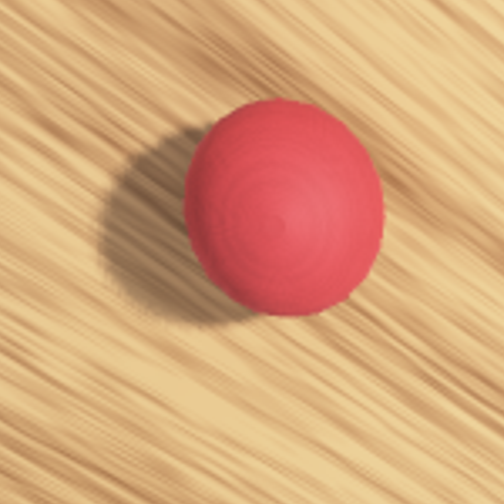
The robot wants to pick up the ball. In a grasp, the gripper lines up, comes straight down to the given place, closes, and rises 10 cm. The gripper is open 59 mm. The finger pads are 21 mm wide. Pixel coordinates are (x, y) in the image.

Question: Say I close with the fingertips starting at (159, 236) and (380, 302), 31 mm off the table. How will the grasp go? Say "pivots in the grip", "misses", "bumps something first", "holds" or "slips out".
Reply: holds
